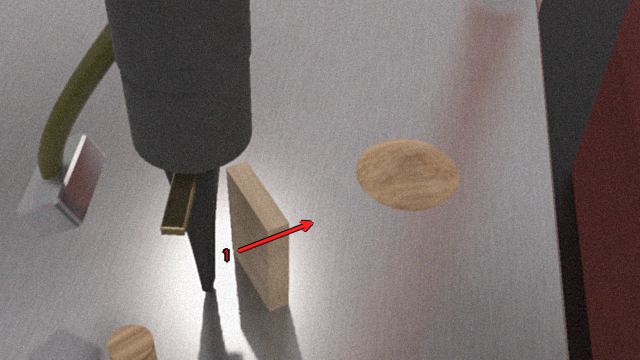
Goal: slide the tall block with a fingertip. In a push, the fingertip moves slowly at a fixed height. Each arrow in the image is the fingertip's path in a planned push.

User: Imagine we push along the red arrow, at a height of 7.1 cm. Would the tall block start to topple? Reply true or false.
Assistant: true
